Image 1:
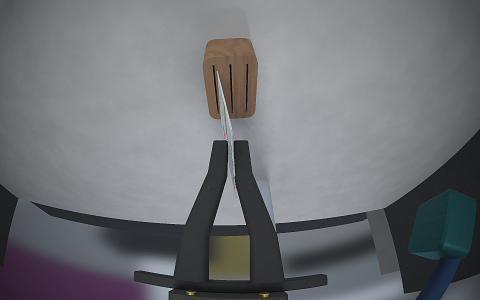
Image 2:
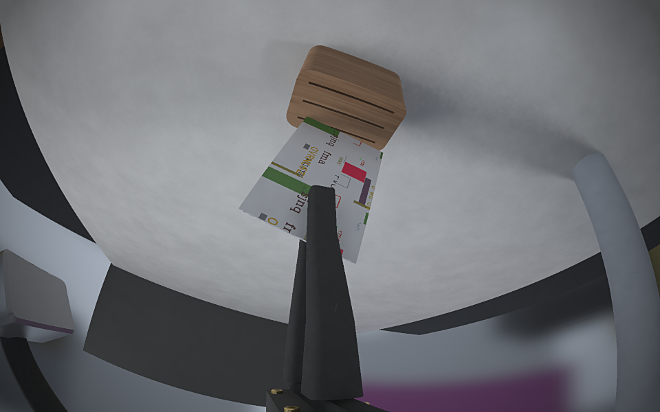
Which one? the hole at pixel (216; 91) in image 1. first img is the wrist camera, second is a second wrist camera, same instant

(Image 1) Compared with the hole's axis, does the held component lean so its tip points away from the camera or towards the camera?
Away
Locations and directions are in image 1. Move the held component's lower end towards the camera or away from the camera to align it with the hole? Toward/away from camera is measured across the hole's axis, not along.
Towards
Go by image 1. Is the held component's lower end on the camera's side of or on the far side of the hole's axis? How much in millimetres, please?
Far side, 4.5 mm
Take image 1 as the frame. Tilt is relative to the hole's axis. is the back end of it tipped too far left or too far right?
right
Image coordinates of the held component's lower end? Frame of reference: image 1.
(219, 99)
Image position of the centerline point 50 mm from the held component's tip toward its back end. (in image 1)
(226, 131)
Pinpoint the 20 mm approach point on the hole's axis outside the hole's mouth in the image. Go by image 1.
(215, 106)
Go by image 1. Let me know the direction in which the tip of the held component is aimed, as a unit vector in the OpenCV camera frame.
[-0.17, -0.64, 0.75]
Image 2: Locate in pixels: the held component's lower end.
(345, 134)
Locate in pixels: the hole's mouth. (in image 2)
(337, 129)
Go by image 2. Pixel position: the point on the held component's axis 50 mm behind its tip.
(322, 182)
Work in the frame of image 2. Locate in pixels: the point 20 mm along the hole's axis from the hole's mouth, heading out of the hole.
(334, 150)
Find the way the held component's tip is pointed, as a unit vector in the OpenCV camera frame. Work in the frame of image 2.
[0.27, -0.68, 0.68]
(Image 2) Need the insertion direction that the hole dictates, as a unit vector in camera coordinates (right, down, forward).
[0.11, -0.81, 0.57]
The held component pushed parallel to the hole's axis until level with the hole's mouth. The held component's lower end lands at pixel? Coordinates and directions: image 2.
(345, 128)
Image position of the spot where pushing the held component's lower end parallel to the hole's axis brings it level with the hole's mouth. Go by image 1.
(219, 95)
